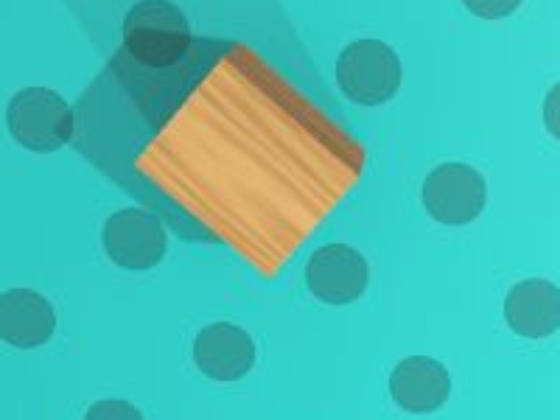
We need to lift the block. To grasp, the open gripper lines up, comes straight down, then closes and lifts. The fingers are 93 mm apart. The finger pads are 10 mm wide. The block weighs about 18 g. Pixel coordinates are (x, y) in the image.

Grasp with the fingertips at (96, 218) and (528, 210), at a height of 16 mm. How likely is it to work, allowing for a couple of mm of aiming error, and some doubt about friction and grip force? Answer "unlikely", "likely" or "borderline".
unlikely
